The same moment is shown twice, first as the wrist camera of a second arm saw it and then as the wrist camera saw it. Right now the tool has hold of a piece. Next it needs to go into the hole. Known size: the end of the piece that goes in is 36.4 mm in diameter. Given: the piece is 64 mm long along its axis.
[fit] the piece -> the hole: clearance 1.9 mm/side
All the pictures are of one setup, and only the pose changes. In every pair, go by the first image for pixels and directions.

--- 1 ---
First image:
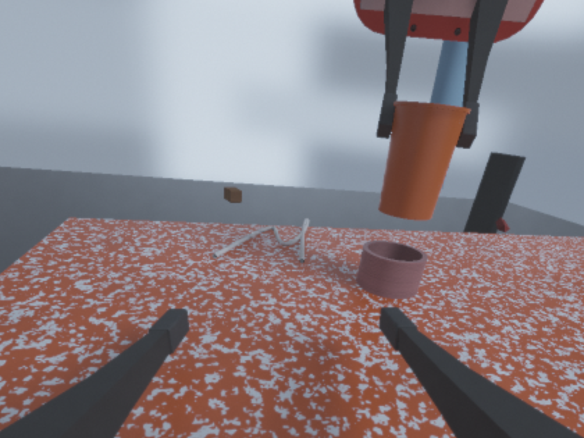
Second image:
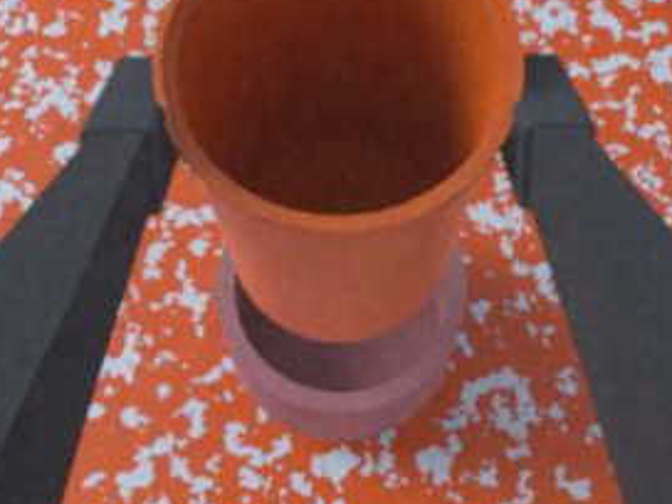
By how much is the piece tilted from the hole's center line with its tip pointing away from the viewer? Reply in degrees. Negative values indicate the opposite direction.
0.0
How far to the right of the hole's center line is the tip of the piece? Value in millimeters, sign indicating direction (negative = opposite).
0
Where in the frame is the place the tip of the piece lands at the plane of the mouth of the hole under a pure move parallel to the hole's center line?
(394, 250)

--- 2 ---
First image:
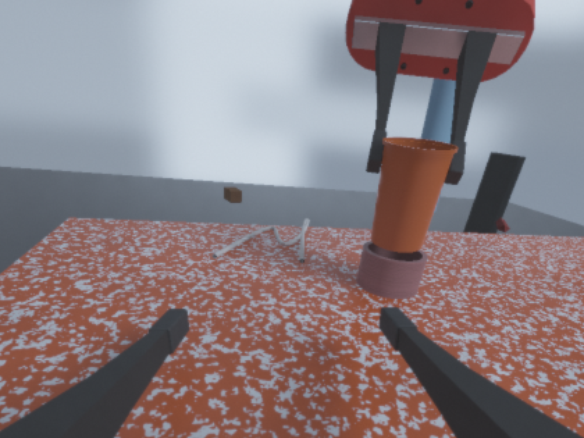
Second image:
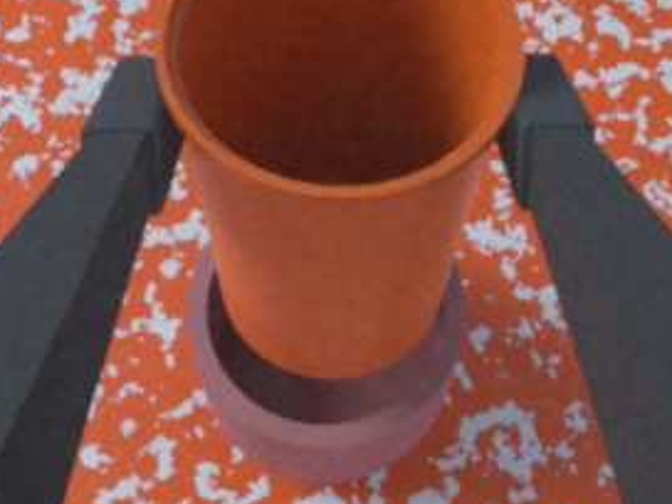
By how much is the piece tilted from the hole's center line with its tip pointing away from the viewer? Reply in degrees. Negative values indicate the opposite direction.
+5.7
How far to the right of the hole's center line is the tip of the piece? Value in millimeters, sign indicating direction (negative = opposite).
-1
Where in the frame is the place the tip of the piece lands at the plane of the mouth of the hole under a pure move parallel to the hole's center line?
(393, 251)

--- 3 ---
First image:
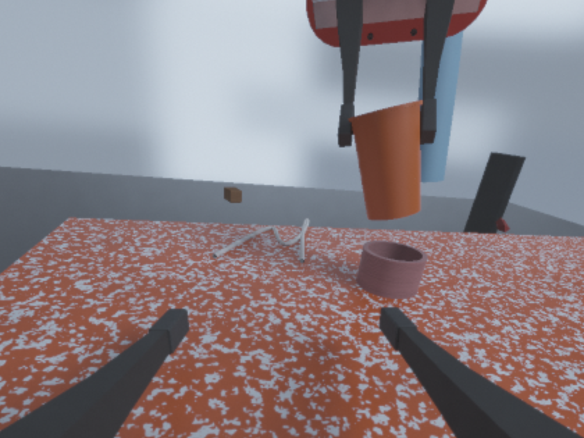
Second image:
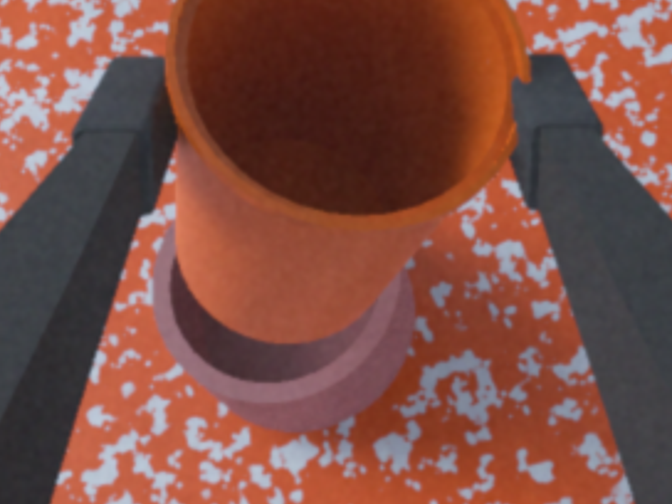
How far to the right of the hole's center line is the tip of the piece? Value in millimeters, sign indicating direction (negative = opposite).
-7
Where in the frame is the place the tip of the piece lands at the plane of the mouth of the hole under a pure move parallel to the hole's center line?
(385, 248)

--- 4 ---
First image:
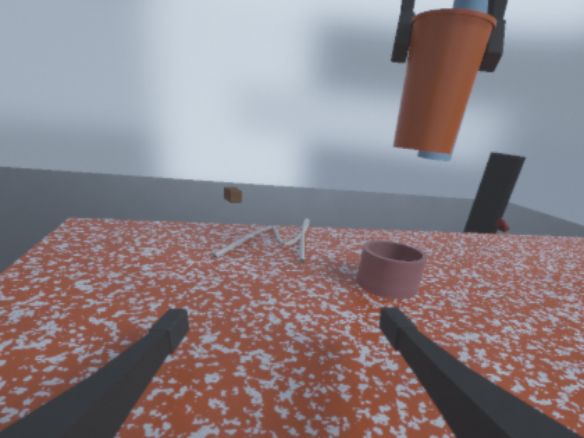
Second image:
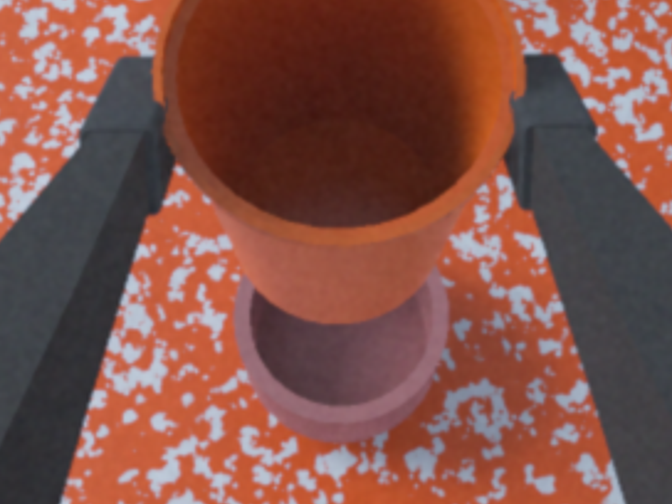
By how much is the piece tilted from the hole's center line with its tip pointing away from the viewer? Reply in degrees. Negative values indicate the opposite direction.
-2.0
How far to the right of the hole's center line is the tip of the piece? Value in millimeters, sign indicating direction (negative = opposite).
+1
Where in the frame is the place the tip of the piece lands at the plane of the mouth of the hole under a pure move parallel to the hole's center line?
(395, 250)
